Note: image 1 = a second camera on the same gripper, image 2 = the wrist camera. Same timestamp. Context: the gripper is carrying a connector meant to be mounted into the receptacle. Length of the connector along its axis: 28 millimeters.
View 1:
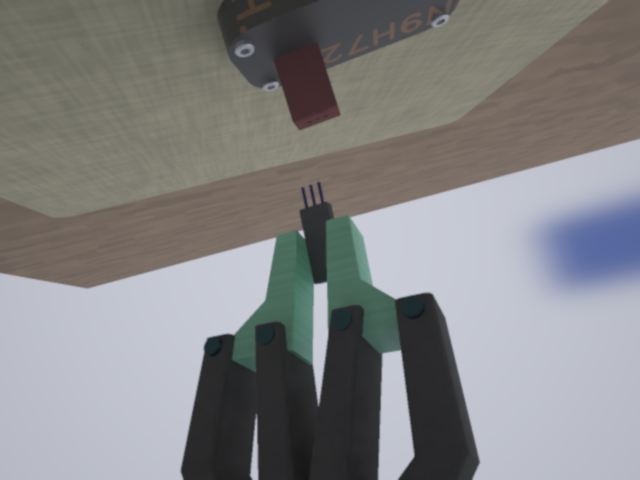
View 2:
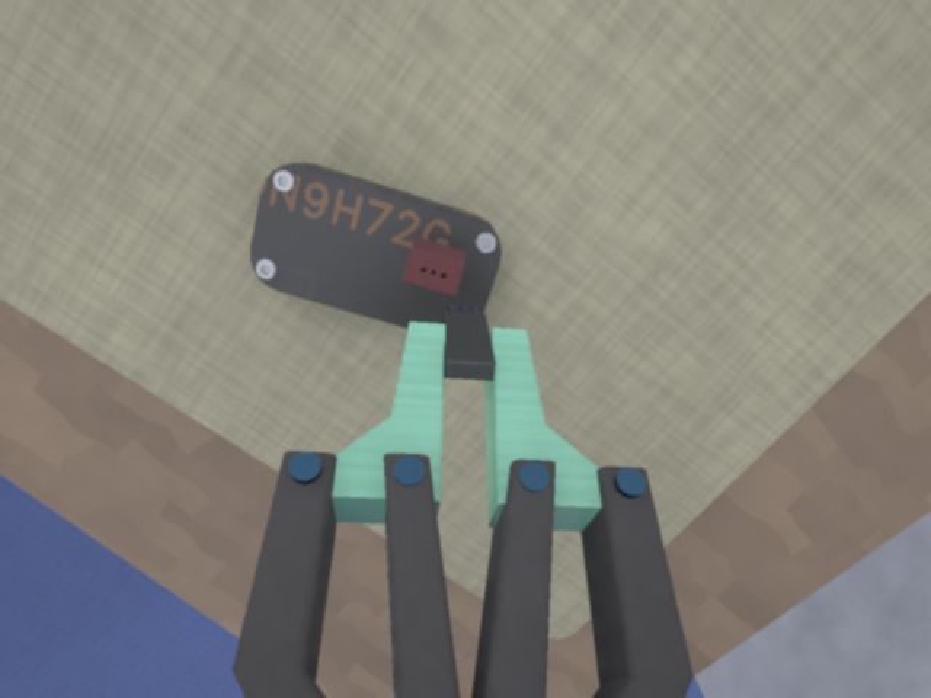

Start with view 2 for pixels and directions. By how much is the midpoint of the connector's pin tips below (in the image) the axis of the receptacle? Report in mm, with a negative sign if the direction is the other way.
3.9
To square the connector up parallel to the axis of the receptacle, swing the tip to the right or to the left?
Right
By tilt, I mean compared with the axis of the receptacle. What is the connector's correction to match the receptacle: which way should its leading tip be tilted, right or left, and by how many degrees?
Right, 2.0 degrees
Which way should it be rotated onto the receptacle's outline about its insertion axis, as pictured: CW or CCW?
CW
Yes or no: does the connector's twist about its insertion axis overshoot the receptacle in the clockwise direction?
No
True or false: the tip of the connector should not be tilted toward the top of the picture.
True
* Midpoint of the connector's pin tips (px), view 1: [310, 184]
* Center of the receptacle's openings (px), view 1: [317, 119]
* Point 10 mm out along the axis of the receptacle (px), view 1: [327, 151]
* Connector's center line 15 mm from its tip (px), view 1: [321, 235]
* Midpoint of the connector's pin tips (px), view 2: [462, 307]
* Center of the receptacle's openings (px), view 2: [433, 272]
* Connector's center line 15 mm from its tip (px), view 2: [465, 338]
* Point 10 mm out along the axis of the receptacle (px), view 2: [432, 281]
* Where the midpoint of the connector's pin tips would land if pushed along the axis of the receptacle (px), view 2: [461, 288]
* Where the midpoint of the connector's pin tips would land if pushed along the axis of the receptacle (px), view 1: [292, 126]
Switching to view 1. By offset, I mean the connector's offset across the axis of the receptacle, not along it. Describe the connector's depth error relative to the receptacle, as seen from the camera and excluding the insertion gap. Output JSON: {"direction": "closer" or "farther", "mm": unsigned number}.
{"direction": "closer", "mm": 1.0}
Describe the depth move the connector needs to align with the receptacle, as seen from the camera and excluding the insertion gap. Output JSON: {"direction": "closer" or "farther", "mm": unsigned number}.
{"direction": "farther", "mm": 1.0}
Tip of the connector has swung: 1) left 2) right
2
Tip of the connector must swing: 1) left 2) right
1
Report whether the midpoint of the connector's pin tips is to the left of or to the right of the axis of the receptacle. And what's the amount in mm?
Left, 7.6 mm
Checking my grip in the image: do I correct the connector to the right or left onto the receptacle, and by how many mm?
Right, 7.6 mm
